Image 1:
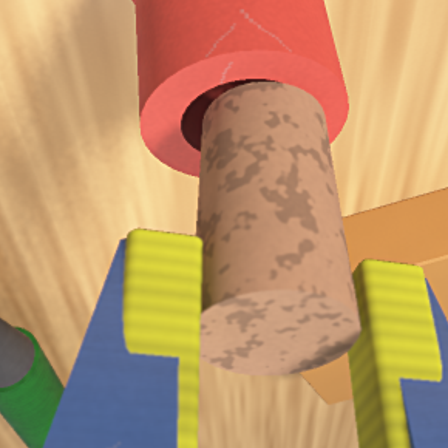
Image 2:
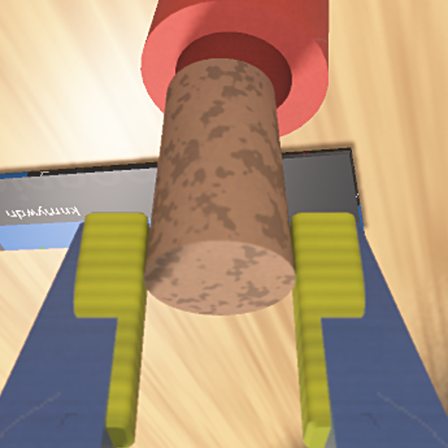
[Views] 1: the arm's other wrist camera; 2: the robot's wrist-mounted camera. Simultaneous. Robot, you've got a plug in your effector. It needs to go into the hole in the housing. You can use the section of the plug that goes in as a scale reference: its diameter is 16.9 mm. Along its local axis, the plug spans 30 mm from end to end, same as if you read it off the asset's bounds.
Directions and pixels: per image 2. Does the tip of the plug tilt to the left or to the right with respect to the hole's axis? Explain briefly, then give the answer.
Tip at (220, 97)
20 mm back along its center line: (220, 212)
If it were straight, that would be at (201, 205)
The difference has a component of 18.9 px to the right
At about 7.89 px/mm, that's 18.9 / 7.89 = 2.4 mm
Its tail end leans asin(2.4 / 20) = 7° that way, so its tip points to the left
Answer: Left

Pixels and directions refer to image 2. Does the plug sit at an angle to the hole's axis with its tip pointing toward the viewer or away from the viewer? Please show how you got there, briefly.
Tip at (220, 97)
20 mm back along its center line: (220, 212)
If it were straight, that would be at (201, 205)
The difference has a component of 4.7 px away from the viewer
At about 4.83 px/mm, that's 4.7 / 4.83 = 1.0 mm
Its tail end leans asin(1.0 / 20) = 3° that way, so its tip points toward the viewer
Answer: Toward

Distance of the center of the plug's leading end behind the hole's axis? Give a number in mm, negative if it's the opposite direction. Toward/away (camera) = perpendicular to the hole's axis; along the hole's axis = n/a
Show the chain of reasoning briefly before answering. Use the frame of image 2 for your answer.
Image 2: tip at (220, 97), hole at (233, 78)
Image 1: tip at (264, 125), hole at (246, 121)
Let g be the gap along the axis, d the offset away from image 2's camera, and s the offset to the right in image 2
s ≈ -1.4 mm
In image 2 it looks 3.1 mm out along the axis: 0.67 g + 0.74 d + 0.01 s = 3.1
In image 1 it looks 0.9 mm out along the axis: 0.8 g - 0.54 d - 0.28 s = 0.9
Solving: g = 2.2 mm, d = 2.3 mm
Answer: 2.3

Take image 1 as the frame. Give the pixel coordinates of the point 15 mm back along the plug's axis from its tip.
(269, 220)

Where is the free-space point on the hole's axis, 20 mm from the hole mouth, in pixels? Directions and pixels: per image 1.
(265, 256)

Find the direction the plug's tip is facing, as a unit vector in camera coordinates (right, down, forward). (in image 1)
[-0.06, -0.70, 0.72]

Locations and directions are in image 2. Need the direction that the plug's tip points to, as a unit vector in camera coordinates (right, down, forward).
[0.00, -0.73, 0.69]

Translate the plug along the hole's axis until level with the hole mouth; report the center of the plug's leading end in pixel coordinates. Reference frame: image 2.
(222, 87)

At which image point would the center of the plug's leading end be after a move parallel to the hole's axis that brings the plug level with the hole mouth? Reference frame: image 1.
(262, 112)

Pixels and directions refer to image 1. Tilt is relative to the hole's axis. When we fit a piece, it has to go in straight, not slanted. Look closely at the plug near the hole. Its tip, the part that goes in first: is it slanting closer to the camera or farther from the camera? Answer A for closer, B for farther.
B

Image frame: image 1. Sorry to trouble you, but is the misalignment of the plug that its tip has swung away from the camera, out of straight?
Yes
